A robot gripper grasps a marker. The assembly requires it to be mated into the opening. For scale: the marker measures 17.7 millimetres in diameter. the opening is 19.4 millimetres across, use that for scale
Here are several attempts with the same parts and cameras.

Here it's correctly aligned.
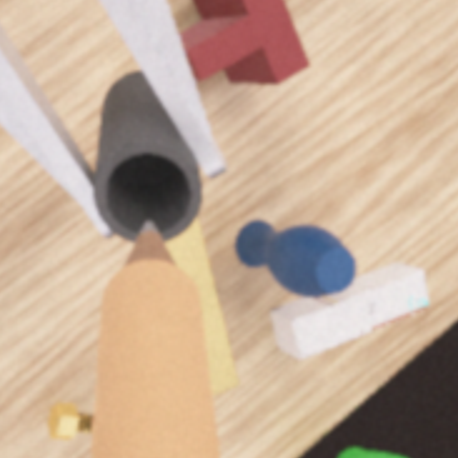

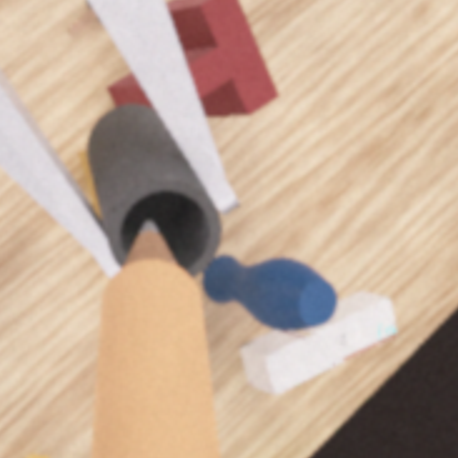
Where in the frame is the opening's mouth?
(165, 234)
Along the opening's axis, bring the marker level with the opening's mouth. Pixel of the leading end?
(148, 222)

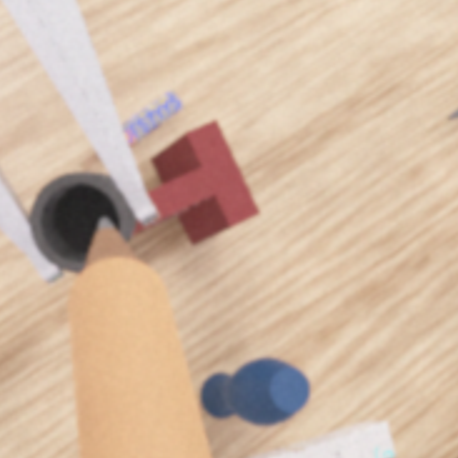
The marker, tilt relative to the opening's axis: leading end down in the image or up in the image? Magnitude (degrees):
20° up
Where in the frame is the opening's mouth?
(80, 223)
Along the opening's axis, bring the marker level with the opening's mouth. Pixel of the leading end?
(113, 215)
